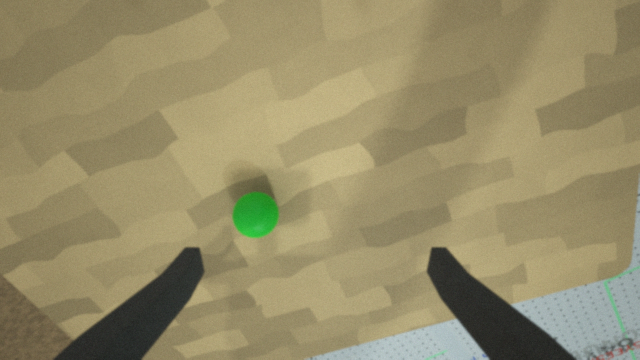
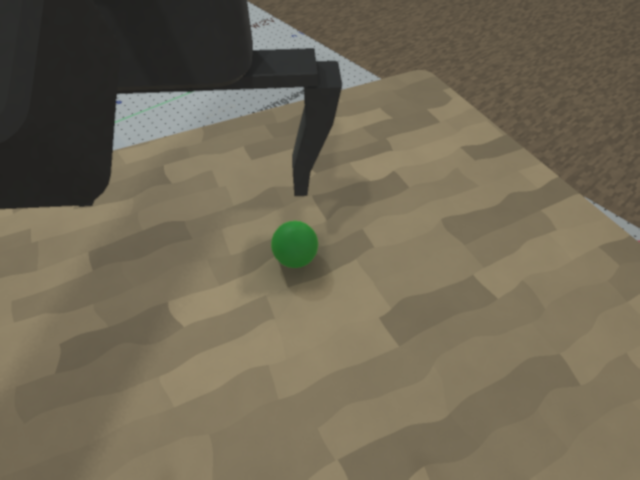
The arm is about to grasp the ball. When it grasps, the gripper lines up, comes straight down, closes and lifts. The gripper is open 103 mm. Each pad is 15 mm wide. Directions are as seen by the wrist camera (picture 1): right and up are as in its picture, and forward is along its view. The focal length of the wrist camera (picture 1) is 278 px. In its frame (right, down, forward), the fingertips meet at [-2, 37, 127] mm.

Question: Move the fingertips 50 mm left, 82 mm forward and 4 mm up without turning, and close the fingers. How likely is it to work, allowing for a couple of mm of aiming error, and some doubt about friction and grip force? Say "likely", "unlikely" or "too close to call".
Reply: unlikely
